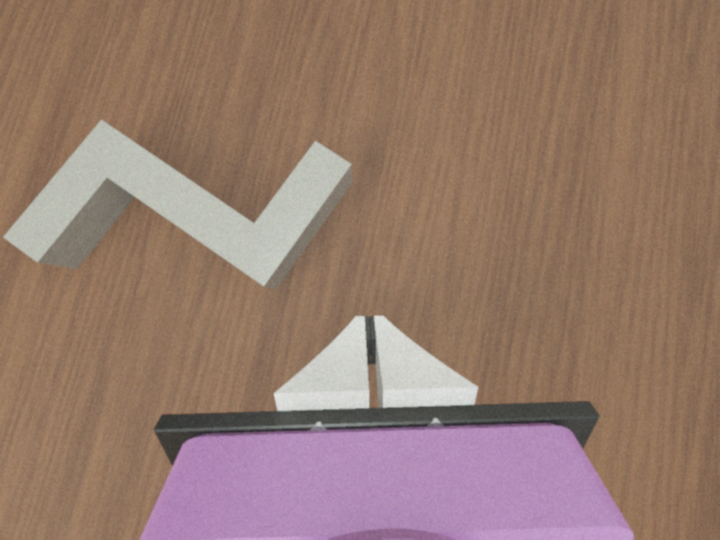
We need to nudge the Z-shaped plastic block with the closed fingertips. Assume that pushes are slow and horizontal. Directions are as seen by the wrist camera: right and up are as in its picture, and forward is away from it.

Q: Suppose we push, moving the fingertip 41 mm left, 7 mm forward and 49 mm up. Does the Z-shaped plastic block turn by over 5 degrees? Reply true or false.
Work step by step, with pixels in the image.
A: The push goes from [369, 328] to [280, 220].
In the image, it goes mostly up.
The center of mass is at [191, 207].
The push's line passes right of the center of mass.
Pushing up, right of the center of mass, turns it counterclockwise.
Answer: true
